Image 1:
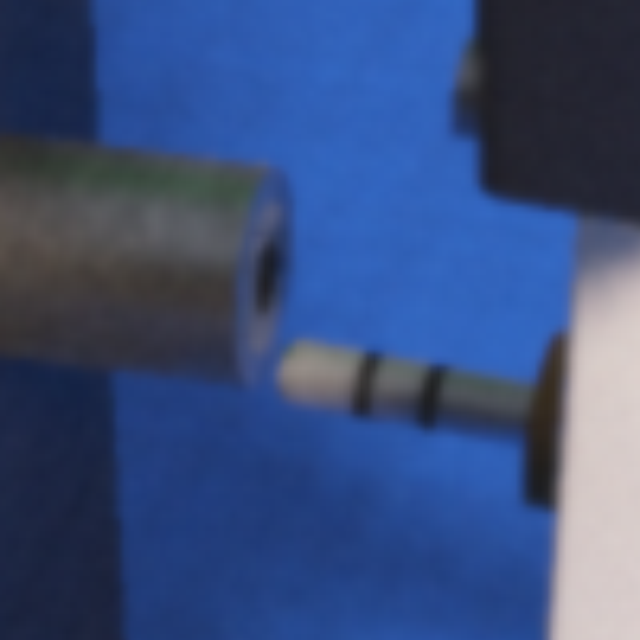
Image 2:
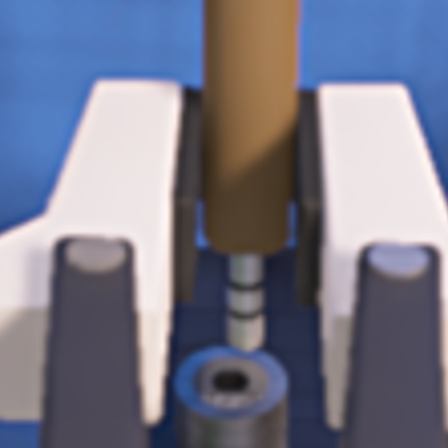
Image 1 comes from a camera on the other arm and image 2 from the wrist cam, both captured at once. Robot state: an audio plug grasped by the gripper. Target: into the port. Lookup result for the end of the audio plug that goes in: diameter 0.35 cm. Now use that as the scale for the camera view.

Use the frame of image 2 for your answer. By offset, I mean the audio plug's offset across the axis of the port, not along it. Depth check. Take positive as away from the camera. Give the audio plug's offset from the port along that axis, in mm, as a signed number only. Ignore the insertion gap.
+4.6
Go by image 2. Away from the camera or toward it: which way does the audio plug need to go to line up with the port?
toward
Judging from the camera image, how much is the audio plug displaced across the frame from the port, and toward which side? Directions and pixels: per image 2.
1.5 mm toward the right
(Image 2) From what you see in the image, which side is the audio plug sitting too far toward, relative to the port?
The right
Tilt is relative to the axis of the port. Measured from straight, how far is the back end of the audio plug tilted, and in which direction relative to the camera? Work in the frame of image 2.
3°, away from the camera
